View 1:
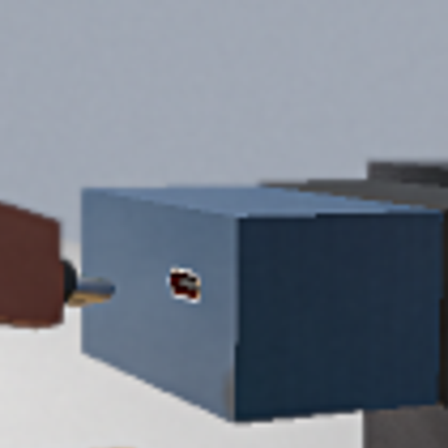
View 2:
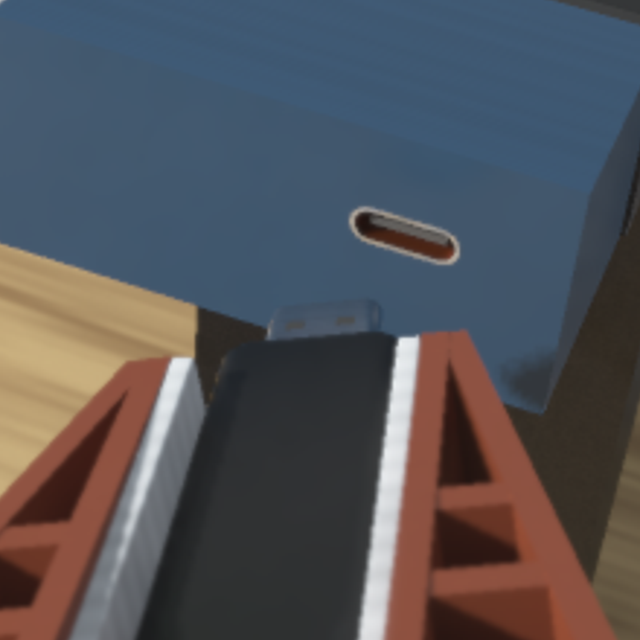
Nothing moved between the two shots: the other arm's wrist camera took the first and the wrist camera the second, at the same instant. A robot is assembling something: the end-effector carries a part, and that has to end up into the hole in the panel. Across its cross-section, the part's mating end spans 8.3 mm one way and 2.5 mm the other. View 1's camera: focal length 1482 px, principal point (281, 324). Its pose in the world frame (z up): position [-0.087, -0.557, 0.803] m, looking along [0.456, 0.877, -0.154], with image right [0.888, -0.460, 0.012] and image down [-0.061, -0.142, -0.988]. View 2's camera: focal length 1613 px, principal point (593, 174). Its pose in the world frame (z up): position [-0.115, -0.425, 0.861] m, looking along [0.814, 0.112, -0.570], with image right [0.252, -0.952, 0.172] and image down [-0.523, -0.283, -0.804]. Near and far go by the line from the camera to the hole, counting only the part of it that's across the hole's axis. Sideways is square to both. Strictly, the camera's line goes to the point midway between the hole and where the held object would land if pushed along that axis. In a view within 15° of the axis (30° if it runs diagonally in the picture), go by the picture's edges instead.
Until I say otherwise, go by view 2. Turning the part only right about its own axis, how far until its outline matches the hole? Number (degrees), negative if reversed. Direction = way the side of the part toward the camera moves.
16
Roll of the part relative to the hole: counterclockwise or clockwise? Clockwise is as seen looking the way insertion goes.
counterclockwise
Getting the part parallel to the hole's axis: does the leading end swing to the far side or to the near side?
near side
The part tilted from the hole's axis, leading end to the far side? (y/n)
yes
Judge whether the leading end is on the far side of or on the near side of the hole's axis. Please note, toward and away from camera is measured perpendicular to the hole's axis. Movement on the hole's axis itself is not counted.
far side
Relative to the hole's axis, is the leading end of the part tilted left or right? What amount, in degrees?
11° left
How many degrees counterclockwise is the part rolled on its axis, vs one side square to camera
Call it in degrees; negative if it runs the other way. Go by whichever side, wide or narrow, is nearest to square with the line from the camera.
19
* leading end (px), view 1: (93, 293)
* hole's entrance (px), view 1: (185, 285)
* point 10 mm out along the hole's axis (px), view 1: (105, 289)
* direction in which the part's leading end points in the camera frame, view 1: [0.72, 0.08, 0.69]
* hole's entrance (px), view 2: (404, 235)
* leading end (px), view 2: (327, 314)
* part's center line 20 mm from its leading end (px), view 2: (294, 474)
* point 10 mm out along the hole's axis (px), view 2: (358, 310)
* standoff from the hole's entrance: 10.7 mm
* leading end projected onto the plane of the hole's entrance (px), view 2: (379, 235)
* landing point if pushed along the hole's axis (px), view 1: (178, 288)
